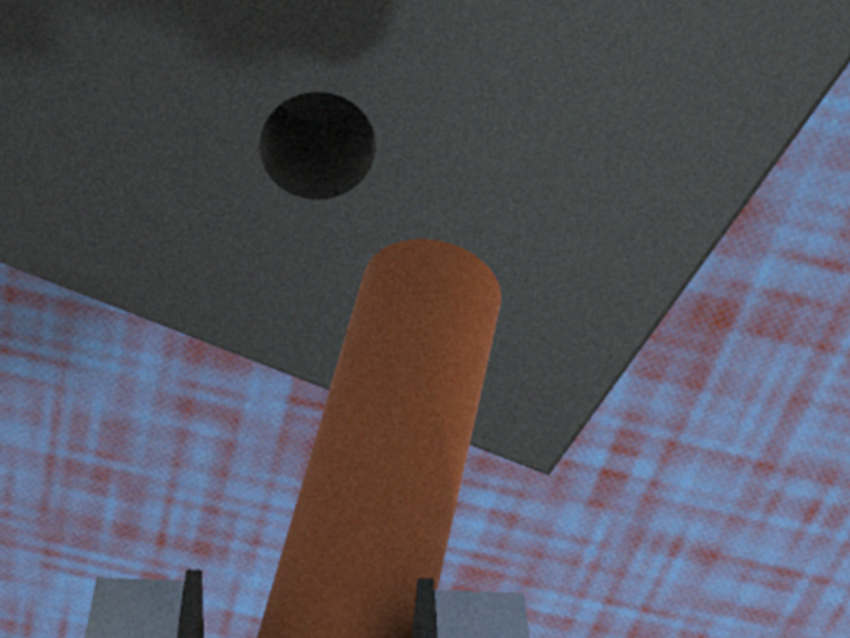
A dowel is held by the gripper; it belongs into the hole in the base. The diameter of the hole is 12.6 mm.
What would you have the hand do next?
Swing the dowel's rear end 12° right and 14° toward the camera, pivoting on its tip. Shift the dowel 10.8 mm left and 2.6 mm away from the camera. Then guide it straight in.
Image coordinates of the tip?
(431, 291)
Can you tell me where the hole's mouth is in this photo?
(317, 147)
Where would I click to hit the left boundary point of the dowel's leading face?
(362, 282)
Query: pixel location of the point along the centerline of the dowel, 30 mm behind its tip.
(360, 566)
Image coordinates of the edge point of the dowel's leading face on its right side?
(500, 300)
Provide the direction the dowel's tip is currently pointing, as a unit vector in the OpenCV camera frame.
[0.25, -0.80, 0.55]
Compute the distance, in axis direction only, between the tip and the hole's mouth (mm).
34.0 mm
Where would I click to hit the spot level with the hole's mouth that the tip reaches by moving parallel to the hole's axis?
(418, 120)
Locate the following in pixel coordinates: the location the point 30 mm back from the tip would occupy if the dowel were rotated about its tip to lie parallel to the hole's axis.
(446, 507)
